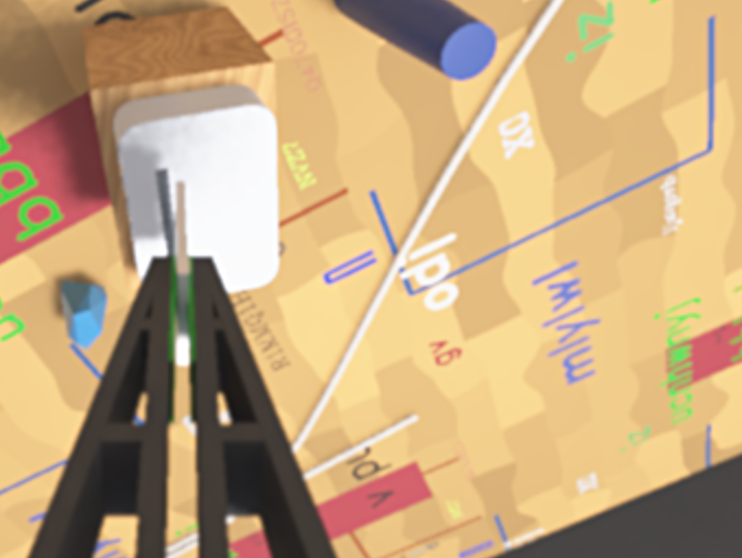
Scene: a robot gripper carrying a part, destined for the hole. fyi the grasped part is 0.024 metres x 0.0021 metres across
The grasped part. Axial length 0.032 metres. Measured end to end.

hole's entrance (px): (167, 213)
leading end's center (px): (179, 224)
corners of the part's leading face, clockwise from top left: (175, 179), (185, 179), (183, 265), (175, 265)
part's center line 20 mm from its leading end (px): (181, 281)
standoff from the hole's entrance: 12 mm
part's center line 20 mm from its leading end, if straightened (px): (195, 276)
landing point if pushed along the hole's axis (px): (172, 198)
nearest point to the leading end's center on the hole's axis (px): (174, 240)

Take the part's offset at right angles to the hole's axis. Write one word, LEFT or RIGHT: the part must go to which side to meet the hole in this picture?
LEFT

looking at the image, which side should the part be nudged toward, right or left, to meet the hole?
left

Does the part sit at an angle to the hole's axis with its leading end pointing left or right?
right

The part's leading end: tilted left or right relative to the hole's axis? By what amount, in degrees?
right, 9°

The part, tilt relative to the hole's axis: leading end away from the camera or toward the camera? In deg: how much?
toward, 1°

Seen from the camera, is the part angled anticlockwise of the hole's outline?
No

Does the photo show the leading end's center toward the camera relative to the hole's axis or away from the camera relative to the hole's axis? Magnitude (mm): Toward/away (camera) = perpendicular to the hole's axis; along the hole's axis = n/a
toward, 4 mm
